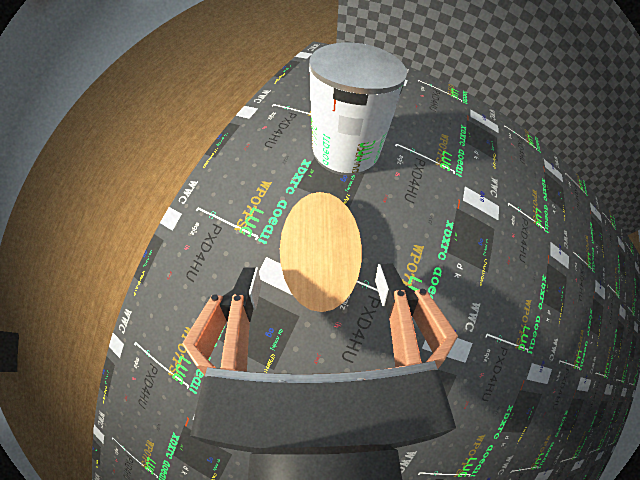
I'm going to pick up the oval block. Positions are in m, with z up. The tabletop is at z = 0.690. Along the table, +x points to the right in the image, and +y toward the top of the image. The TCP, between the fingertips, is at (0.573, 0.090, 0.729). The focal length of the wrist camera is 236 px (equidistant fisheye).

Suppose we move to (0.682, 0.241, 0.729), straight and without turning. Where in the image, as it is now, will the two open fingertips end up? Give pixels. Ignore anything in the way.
(385, 121) and (455, 130)

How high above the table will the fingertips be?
0.039 m

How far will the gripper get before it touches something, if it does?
About 0.128 m

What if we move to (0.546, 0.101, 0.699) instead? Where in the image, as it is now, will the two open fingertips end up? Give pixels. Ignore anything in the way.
(238, 267) and (335, 265)
